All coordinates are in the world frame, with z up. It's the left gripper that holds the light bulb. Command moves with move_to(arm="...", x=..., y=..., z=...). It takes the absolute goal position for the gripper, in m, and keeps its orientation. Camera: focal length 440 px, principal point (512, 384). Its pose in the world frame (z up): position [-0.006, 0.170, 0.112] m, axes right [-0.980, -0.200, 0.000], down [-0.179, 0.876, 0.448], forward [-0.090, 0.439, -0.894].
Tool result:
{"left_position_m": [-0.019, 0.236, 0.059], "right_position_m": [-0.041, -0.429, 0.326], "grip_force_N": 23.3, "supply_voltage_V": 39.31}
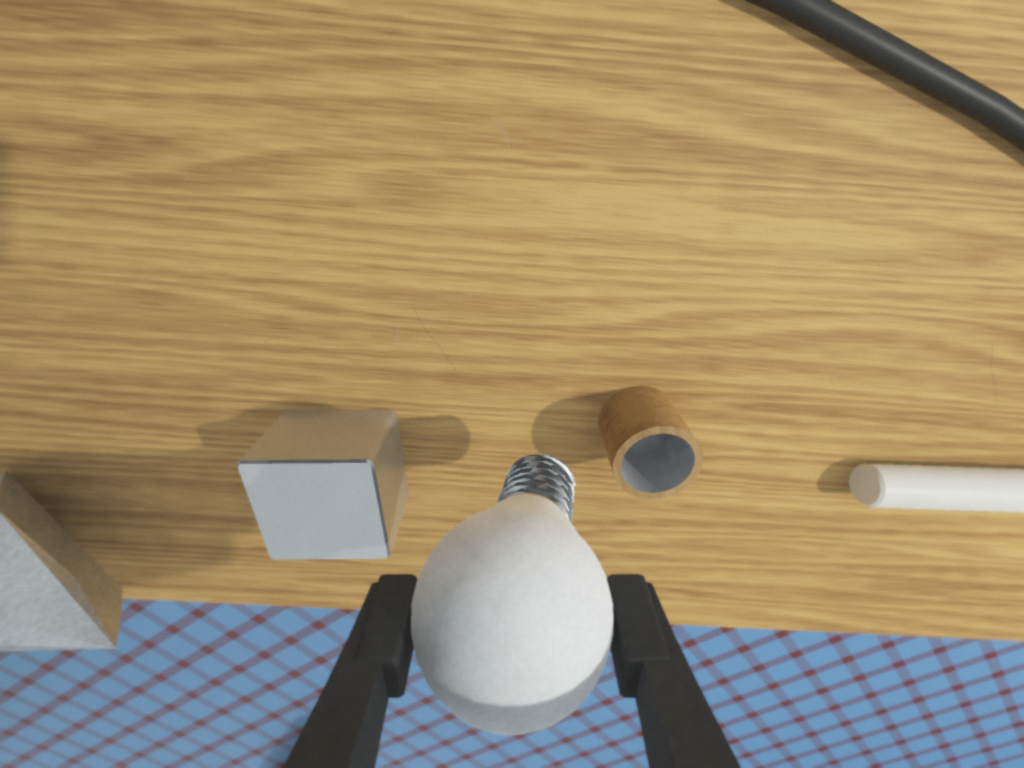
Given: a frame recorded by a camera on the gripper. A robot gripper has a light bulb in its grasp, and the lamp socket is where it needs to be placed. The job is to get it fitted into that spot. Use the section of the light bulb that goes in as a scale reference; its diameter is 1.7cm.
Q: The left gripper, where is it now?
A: [-0.019, 0.236, 0.059]
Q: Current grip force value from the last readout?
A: 23.3 N
